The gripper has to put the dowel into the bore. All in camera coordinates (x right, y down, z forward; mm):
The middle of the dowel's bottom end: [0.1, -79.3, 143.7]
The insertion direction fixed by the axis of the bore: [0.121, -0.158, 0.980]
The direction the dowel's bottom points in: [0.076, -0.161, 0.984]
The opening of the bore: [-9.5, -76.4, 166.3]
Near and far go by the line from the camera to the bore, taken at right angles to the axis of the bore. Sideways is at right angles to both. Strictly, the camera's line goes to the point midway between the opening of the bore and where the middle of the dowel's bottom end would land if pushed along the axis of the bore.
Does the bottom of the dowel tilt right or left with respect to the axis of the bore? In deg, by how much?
left, 2°

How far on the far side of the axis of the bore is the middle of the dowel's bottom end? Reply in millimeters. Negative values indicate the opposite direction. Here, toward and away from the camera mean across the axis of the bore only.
1

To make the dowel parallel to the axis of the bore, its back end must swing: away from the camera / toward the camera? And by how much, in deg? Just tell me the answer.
away, 1°

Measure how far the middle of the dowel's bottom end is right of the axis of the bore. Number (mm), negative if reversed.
14
